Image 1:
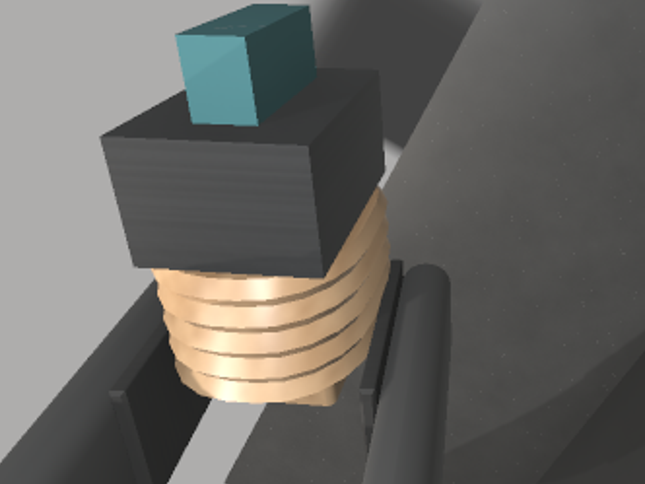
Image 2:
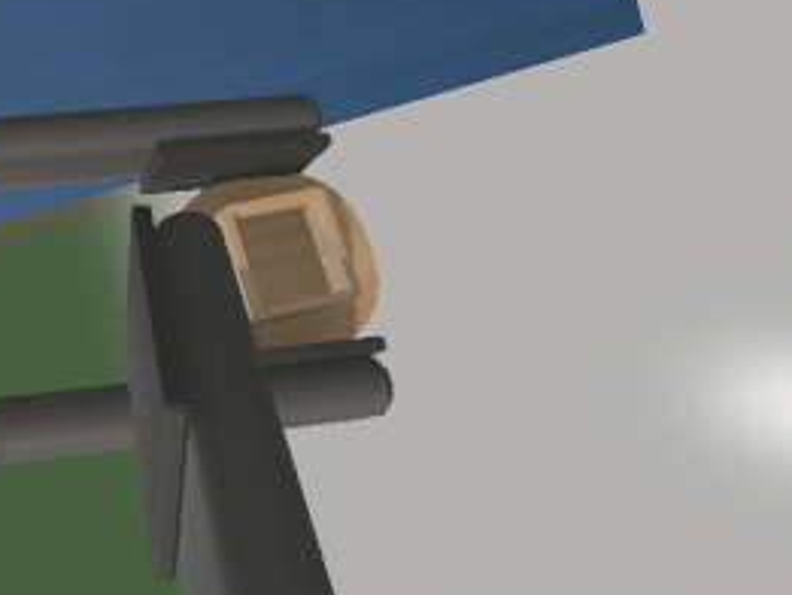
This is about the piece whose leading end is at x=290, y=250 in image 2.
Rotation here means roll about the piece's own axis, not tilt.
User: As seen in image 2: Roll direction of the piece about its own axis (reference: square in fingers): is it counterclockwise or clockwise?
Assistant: Counterclockwise
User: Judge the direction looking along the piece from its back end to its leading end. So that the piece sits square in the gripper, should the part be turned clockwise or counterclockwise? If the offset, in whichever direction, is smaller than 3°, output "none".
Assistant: Counterclockwise
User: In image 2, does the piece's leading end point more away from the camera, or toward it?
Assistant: Toward
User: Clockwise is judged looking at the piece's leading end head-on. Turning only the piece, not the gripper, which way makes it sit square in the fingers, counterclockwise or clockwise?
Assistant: Clockwise
